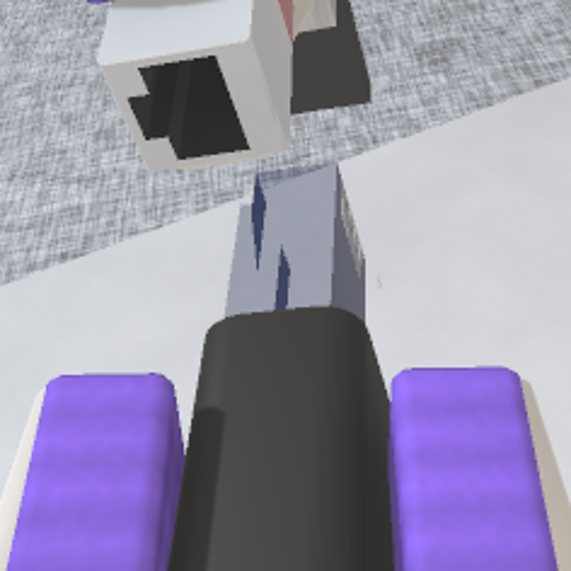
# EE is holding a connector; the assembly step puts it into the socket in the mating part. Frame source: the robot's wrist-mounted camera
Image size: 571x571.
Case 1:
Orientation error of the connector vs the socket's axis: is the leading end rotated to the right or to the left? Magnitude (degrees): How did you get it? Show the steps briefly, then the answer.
Leading end at (312, 216)
20 mm back along its center line: (297, 437)
If it were straight, that would be at (311, 447)
The difference has a component of 15.3 px to the left
At about 14.89 px/mm, that's 15.3 / 14.89 = 1.0 mm
Its back end leans asin(1.0 / 20) = 3° that way, so its leading end points to the right
So: right, 3°
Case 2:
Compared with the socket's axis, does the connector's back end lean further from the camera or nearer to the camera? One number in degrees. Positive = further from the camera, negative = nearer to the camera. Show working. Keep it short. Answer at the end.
If it were straight, the connector would be seen about 50° from end-on
It's seen about 46° from end-on
Its back end leans 50 - 46 = 4° nearer to the camera, so its leading end points further from the camera
So: -4
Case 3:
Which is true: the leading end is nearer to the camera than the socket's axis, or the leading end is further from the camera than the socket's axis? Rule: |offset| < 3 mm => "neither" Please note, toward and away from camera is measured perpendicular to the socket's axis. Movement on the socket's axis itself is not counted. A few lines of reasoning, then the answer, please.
Leading end at (312, 216), socket at (195, 109)
Gap along the axis ≈ 13.4 mm
Pushed straight in, it lands at (313, 103)
Its miss has a component of 13.7 px nearer to the camera
Scale that way ≈ 7.79 px/mm
Offset = 13.7 / 7.79 = 1.8 mm
So: neither
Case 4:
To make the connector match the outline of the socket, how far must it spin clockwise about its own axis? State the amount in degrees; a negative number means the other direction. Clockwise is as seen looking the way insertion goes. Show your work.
Across its leading end, its midline runs from (261, 222) to (365, 209)
Matched to the socket, that would run from (261, 222) to (365, 209)
So it's rolled about 0°
So: 0
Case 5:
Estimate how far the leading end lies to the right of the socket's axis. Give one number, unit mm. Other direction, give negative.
10.9
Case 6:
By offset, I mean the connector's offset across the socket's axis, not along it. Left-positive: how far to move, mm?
10.9 mm
